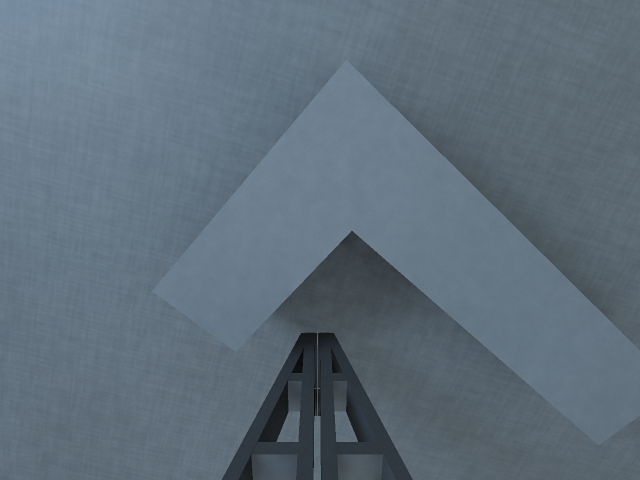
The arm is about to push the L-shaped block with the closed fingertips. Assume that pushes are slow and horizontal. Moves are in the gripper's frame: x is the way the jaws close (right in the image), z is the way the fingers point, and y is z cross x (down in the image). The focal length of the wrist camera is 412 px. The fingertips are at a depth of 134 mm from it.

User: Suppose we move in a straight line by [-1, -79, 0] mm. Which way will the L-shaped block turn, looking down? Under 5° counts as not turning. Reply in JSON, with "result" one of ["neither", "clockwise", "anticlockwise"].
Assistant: {"result": "clockwise"}

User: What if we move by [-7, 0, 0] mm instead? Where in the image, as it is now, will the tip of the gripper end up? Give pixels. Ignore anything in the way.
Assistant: [296, 344]

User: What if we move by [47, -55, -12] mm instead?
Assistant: [500, 185]
